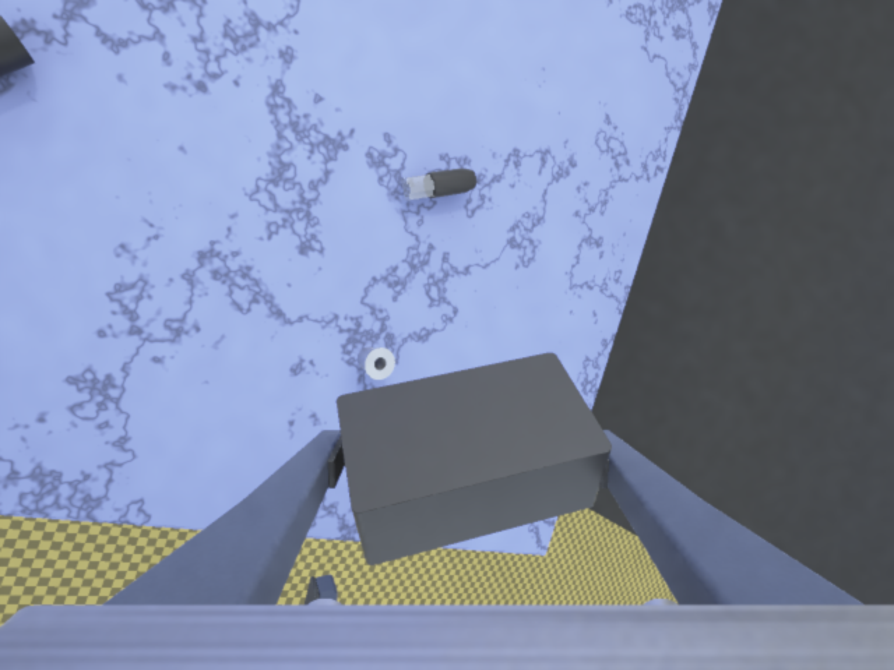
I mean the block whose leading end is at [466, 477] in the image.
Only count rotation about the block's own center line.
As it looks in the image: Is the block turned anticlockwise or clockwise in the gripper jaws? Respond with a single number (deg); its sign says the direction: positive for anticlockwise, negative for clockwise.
14.9
